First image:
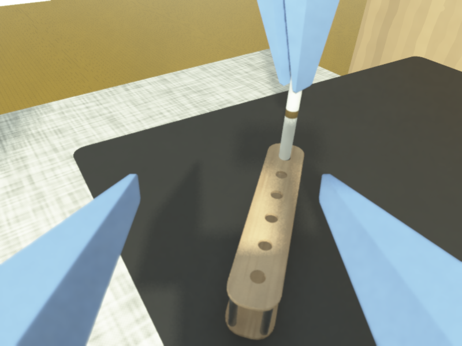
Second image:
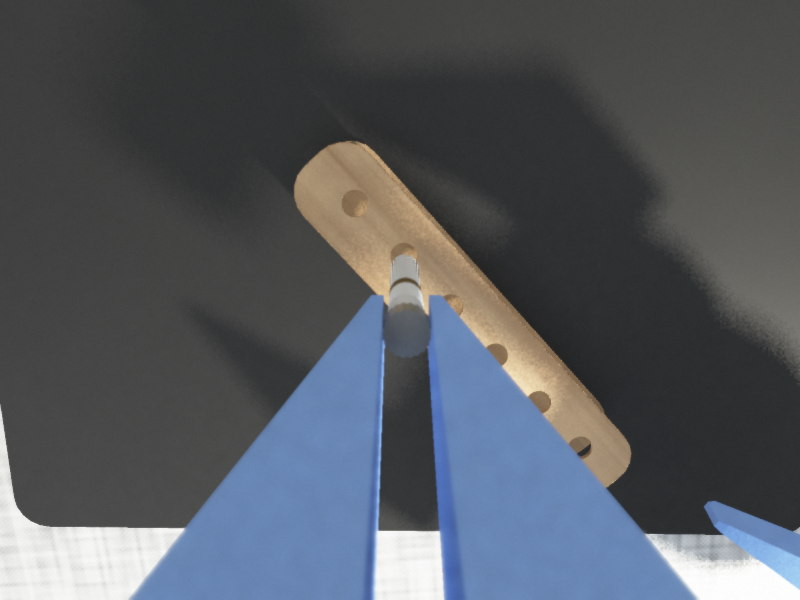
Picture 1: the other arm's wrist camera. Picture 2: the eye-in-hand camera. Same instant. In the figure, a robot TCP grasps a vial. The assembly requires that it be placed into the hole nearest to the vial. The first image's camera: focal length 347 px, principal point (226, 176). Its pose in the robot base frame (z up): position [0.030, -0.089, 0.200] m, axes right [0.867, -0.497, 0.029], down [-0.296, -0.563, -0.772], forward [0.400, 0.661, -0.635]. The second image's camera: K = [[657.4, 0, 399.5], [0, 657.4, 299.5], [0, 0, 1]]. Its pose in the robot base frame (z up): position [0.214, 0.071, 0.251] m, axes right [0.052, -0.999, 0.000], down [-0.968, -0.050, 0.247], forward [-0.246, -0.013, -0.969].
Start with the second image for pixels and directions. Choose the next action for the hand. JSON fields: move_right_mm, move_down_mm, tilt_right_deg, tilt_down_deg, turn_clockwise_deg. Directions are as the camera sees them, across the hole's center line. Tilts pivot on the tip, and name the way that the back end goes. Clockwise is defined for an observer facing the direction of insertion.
{"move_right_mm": -0.2, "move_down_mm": -0.3, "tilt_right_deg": 0, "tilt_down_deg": 0, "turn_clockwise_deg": 0}
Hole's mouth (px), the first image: (281, 174)
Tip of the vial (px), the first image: (284, 157)
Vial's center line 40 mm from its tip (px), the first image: (292, 108)
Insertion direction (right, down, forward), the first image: [-0.03, 0.77, 0.64]
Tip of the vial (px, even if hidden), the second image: (404, 267)
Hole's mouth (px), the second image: (403, 256)
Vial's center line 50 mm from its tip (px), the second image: (406, 308)
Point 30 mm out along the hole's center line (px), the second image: (404, 275)
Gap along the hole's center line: 16.9 mm
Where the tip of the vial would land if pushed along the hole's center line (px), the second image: (404, 257)
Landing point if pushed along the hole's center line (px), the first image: (281, 174)
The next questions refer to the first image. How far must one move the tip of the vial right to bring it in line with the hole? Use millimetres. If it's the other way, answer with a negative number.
0.0
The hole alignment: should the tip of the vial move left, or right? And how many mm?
0.0 mm
